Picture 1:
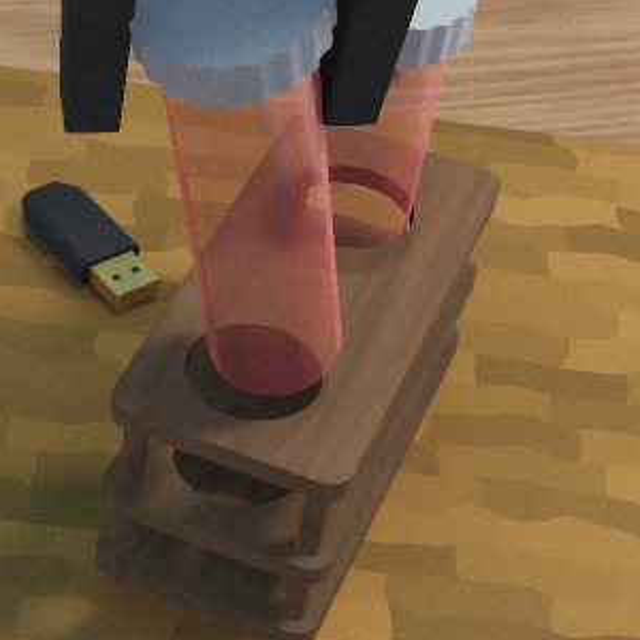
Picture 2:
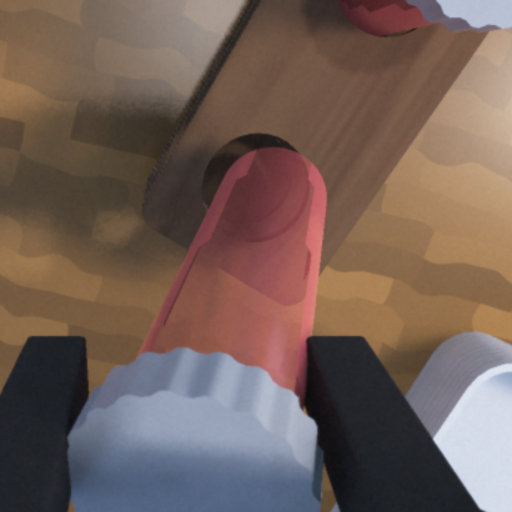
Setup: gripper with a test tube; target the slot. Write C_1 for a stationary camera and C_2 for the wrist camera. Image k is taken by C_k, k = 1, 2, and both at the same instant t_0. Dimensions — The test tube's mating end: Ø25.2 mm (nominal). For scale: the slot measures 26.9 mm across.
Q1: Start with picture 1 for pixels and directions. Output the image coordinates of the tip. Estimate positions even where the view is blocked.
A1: [275, 342]
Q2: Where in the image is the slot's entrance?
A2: [253, 371]
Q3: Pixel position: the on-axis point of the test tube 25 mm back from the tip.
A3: [265, 268]
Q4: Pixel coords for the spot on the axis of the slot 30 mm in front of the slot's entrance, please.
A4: [273, 254]
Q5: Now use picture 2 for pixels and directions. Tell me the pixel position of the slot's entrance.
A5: [255, 189]
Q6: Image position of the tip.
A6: [272, 198]
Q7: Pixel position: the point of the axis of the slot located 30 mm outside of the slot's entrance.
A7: [274, 209]
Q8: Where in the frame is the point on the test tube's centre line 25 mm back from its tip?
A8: [260, 241]
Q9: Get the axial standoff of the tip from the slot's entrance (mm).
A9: 9
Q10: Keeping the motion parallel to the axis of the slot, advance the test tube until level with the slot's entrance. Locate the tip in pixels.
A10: [267, 193]
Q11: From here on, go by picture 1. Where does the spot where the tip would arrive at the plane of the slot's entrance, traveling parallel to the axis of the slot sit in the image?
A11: [269, 374]
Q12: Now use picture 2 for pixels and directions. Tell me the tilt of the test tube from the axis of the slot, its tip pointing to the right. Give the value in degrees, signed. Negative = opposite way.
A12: +13.6
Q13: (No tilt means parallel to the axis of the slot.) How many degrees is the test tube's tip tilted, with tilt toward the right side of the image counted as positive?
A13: 13.6°
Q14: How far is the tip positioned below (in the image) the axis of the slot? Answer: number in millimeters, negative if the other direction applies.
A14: +1
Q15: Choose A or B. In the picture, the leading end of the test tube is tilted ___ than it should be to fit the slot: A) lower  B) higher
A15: B
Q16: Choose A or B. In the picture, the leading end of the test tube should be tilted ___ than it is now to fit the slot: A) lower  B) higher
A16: A
